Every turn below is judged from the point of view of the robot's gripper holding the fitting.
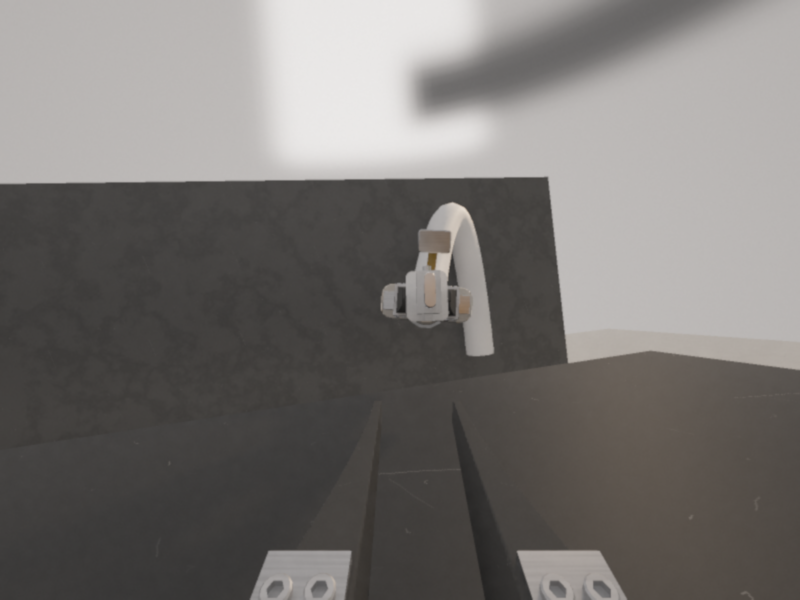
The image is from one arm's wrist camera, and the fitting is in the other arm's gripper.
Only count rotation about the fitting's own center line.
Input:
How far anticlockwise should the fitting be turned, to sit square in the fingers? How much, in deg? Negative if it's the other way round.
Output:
5
